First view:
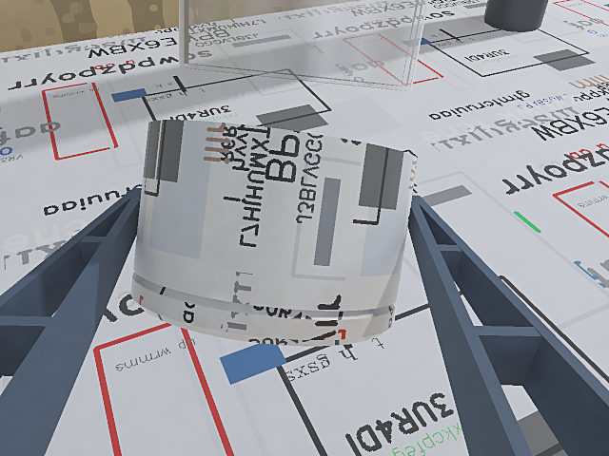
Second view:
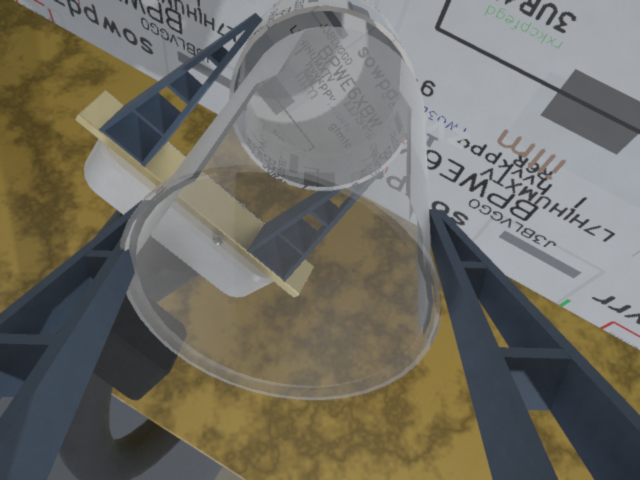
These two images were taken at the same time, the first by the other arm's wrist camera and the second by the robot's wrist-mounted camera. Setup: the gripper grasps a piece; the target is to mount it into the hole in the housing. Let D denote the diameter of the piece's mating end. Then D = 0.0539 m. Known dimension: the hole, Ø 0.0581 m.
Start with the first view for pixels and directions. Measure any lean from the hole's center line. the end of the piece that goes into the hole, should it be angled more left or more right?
left
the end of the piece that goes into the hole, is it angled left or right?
right
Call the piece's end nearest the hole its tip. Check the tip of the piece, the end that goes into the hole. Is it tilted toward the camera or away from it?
Away from it
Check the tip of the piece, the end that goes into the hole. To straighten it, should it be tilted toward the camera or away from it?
Toward the camera
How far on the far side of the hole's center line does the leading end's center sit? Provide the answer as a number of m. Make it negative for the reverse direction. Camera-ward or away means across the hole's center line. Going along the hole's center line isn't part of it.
0.0031
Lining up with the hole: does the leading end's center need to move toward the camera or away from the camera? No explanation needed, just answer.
toward
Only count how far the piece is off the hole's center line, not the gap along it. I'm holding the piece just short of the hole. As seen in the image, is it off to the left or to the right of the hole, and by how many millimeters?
To the right, 0.8 mm
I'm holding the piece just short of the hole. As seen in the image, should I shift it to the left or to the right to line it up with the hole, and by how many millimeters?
To the left, 0.8 mm
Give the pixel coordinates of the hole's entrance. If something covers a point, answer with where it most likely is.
[284, 144]
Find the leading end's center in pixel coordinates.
[296, 79]
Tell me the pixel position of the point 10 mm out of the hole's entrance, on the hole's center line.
[289, 100]
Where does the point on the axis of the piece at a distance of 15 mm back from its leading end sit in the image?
[302, 11]
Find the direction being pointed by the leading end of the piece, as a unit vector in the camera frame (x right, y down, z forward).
[-0.10, 0.96, 0.27]
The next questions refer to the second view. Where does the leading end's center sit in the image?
[332, 118]
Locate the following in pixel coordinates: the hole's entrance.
[323, 106]
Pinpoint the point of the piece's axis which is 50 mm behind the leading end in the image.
[301, 220]
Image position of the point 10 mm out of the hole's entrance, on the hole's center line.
[323, 117]
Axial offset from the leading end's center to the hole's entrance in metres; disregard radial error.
0.0156 m
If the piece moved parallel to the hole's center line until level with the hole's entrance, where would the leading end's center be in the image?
[331, 101]
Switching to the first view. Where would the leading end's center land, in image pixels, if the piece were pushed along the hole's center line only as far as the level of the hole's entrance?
[287, 145]
